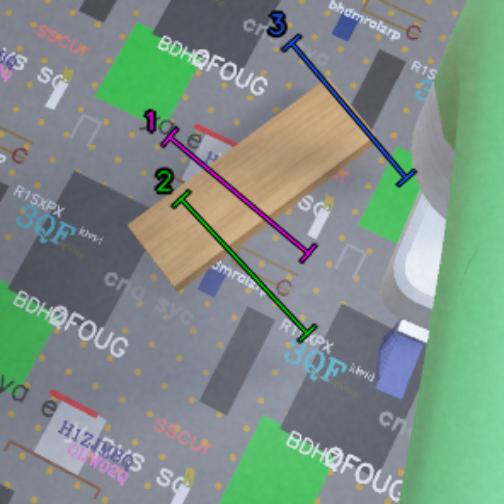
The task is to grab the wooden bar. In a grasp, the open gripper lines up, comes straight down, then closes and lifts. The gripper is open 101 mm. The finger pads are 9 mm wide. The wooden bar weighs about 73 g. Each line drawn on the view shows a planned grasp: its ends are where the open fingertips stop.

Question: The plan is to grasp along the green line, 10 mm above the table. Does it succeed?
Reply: No
